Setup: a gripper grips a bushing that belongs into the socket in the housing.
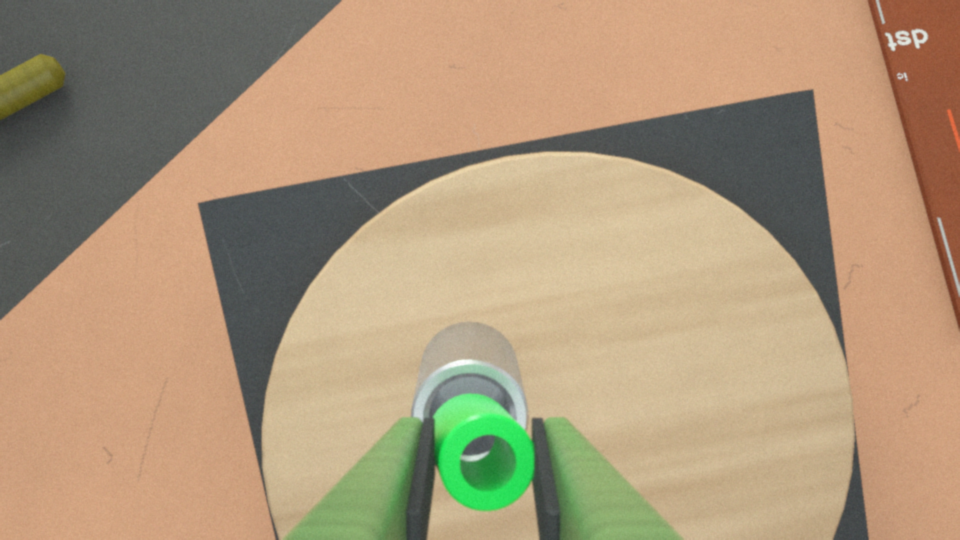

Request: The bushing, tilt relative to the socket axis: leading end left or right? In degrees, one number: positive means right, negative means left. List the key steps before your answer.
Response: Leading end at (470, 436)
10 mm back along its center line: (481, 452)
If it were straight, that would be at (471, 465)
The difference has a component of 10.6 px right
At about 8.69 px/mm, that's 10.6 / 8.69 = 1.2 mm
Its back end leans asin(1.2 / 10) = 7° that way, so its leading end points left
Answer: -7
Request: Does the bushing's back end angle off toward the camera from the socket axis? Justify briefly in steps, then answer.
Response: Leading end at (470, 436)
10 mm back along its center line: (481, 452)
If it were straight, that would be at (471, 465)
The difference has a component of 11.8 px toward the camera
At about 8.32 px/mm, that's 11.8 / 8.32 = 1.4 mm
Its back end leans asin(1.4 / 10) = 8° that way, so its leading end points away from the camera
Answer: Yes
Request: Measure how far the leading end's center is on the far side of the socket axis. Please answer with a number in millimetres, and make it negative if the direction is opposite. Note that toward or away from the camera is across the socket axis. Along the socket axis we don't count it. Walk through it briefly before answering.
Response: Leading end at (470, 436), socket at (469, 418)
Gap along the axis ≈ 7.1 mm
Pushed straight in, it lands at (470, 418)
Its miss has a component of 0.0 px toward the camera
Scale that way ≈ 7.18 px/mm
Offset = 0.0 / 7.18 = 0.0 mm
Answer: 0.0
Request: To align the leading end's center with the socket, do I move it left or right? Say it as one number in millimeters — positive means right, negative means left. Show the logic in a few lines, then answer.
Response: Leading end at (470, 436), socket at (469, 418)
Gap along the axis ≈ 7.1 mm
Pushed straight in, it lands at (470, 418)
Its miss has a component of 0.6 px right
Scale that way ≈ 7.44 px/mm
Offset = 0.6 / 7.44 = 0.1 mm
Answer: -0.1
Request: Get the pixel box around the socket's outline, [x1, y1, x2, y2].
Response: [428, 378, 510, 457]
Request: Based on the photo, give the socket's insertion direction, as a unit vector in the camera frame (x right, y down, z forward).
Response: [-0.02, -0.15, 0.99]
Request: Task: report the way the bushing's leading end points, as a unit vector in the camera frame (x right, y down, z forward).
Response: [-0.14, 0.00, 0.99]
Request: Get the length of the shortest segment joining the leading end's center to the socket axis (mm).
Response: 0.1
